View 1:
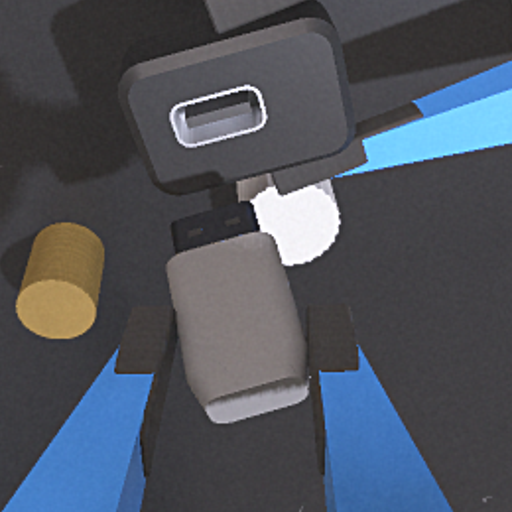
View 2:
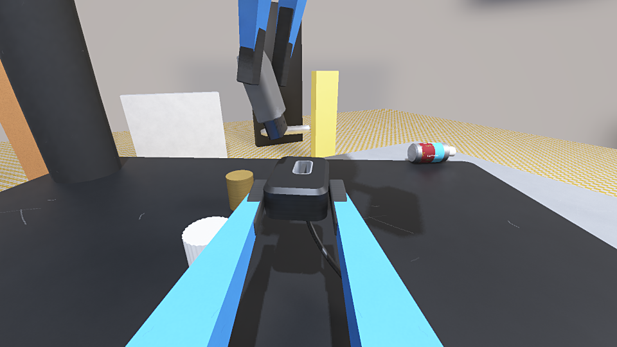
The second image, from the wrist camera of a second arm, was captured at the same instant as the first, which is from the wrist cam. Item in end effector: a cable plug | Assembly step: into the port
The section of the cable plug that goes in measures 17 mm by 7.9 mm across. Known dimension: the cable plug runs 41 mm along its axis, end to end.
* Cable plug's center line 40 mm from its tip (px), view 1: (256, 395)
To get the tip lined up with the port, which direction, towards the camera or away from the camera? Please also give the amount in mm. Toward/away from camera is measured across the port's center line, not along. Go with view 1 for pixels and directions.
Towards, 15 mm
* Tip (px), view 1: (213, 222)
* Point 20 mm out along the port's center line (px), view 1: (223, 163)
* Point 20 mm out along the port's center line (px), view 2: (303, 130)
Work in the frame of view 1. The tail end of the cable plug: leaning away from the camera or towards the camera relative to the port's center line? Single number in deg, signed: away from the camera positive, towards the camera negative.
+15
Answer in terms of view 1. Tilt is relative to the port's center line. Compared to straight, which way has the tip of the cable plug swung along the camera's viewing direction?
Toward the camera
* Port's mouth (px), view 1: (218, 117)
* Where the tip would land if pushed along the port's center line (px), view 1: (211, 181)
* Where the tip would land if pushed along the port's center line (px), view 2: (280, 162)
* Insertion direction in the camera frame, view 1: [-0.10, -0.62, 0.78]
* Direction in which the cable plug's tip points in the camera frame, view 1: [-0.22, -0.78, 0.58]
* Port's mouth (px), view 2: (303, 166)
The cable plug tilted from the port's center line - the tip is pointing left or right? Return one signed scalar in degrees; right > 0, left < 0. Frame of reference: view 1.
-7
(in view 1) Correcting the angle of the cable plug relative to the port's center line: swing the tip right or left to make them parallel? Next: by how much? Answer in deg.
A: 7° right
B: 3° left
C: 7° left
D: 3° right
A
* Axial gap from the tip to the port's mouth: 16 mm
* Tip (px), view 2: (279, 134)
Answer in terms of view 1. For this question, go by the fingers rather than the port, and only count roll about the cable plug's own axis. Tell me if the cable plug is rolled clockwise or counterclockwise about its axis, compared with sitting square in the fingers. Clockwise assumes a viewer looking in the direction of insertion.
Counterclockwise
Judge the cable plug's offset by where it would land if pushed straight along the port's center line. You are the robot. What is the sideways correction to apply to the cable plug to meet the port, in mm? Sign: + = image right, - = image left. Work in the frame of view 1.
+3 mm
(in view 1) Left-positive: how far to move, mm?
-3 mm
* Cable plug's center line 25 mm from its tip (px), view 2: (262, 87)
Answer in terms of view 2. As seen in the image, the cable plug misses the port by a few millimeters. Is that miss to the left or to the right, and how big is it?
To the left, 13 mm
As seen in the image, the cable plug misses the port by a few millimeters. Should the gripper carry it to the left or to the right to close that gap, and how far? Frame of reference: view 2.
To the right, 13 mm
